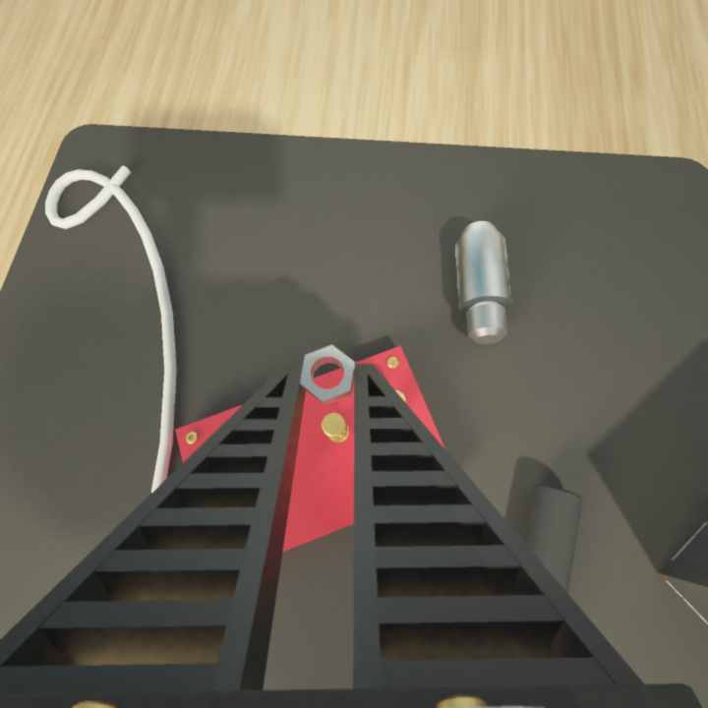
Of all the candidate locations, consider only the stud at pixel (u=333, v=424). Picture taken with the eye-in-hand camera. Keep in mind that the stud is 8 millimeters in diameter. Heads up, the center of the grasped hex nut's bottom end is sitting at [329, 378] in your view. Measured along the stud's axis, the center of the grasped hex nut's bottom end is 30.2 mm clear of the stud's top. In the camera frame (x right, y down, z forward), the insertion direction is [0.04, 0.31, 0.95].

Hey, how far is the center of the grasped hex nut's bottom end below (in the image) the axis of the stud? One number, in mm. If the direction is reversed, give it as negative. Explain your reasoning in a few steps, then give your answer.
Bottom at [329, 378], stud at [333, 424]
Gap along the axis ≈ 30.2 mm
Pushed straight on, it lands at [339, 401]
Its miss has a component of 22.7 px toward the top of the picture
Scale that way ≈ 2.98 px/mm
Offset = 22.7 / 2.98 = 7.6 mm
Final answer: -7.6

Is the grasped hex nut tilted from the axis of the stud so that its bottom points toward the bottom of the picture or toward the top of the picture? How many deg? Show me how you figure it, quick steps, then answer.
Bottom at [329, 378]
10 mm back along its center line: [326, 369]
If it were straight, that would be at [324, 367]
The difference has a component of 1.8 px toward the bottom of the picture
At about 3.92 px/mm, that's 1.8 / 3.92 = 0.5 mm
Its top leans asin(0.5 / 10) = 3° that way, so its bottom points toward the top of the picture
Final answer: 3° up

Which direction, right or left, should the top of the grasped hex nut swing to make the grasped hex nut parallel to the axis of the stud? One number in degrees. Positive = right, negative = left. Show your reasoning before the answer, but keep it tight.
Bottom at [329, 378]
10 mm back along its center line: [326, 369]
If it were straight, that would be at [324, 367]
The difference has a component of 1.9 px right
At about 4.06 px/mm, that's 1.9 / 4.06 = 0.5 mm
Its top leans asin(0.5 / 10) = 3° that way, so its bottom points left
Final answer: -3
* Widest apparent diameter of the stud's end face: 23 px
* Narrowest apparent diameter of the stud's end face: 23 px
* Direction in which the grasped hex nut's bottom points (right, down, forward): [-0.01, 0.27, 0.96]
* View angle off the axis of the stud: 11°
